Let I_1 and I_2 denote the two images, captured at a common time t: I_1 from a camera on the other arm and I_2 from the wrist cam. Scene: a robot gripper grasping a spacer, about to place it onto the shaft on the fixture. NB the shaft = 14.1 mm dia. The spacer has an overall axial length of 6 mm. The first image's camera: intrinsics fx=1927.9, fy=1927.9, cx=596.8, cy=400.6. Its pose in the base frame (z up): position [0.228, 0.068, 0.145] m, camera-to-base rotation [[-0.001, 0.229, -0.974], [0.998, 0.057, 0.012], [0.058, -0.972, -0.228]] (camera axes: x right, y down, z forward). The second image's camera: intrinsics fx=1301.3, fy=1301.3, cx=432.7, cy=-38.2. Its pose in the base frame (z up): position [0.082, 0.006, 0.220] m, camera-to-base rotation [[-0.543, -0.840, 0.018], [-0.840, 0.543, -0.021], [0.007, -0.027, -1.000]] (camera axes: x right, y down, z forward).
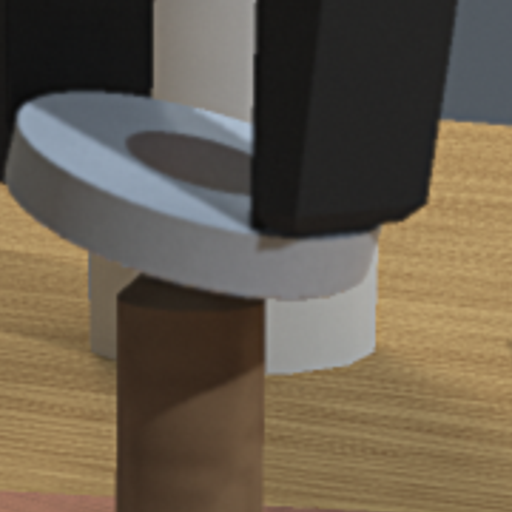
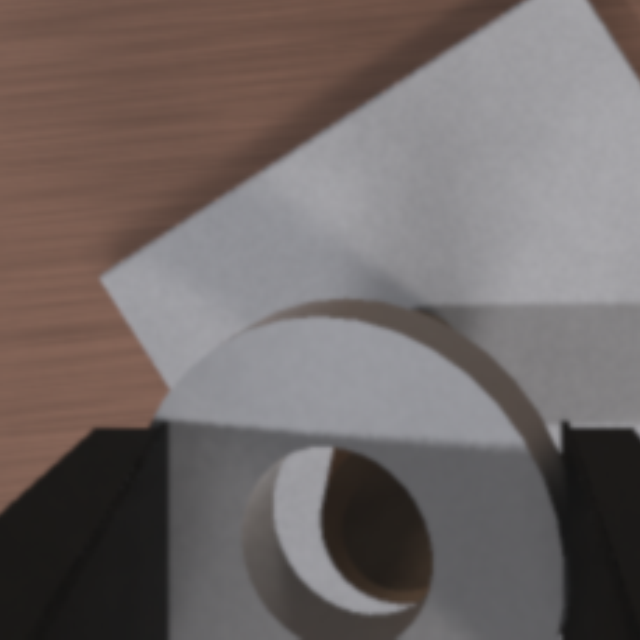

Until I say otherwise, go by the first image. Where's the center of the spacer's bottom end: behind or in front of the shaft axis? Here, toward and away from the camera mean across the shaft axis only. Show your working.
The first image: leading end at (191, 221), shaft at (192, 277)
The second image: leading end at (362, 516), shaft at (404, 529)
Let g be the gap along the axis, d the offset away from the first image's camera, and s the offset to the right in the first image
s ≈ -0.1 mm
In the first image it looks 5.2 mm out along the axis: 0.98 g + 0.17 d = 5.2
In the second image it looks -3.3 mm across the axis (right is positive): 0.73 d - 0.69 s = -3.3
Solving: g = 6.1 mm, d = -4.6 mm
Answer: In front
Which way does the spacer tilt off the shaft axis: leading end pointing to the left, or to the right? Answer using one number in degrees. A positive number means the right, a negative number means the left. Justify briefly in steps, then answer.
Leading end at (191, 221)
10 mm back along its center line: (218, 120)
If it were straight, that would be at (192, 112)
The difference has a component of 25.7 px to the right
At about 11.24 px/mm, that's 25.7 / 11.24 = 2.3 mm
Its tail end leans asin(2.3 / 10) = 13° that way, so its leading end points to the left
Answer: -13
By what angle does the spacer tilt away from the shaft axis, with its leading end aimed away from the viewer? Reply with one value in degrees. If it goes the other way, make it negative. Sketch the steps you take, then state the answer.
If it were straight, the spacer would be seen about 82° from end-on
It's seen about 71° from end-on
Its tail end leans 82 - 71 = 11° toward the viewer, so its leading end points away from the viewer
Answer: +11
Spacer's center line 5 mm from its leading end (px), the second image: (339, 544)
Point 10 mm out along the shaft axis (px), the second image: (402, 584)
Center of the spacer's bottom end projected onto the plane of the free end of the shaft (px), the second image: (365, 487)
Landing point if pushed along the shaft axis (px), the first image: (190, 285)
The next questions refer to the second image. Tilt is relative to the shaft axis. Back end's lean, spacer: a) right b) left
b
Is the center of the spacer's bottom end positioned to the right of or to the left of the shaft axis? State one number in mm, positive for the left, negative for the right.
+3.4
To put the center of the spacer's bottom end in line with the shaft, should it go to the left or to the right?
Right
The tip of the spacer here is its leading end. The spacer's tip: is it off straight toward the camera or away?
Toward, by 3°.
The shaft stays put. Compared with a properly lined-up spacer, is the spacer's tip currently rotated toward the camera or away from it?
The tip is rotated 3° toward the camera.
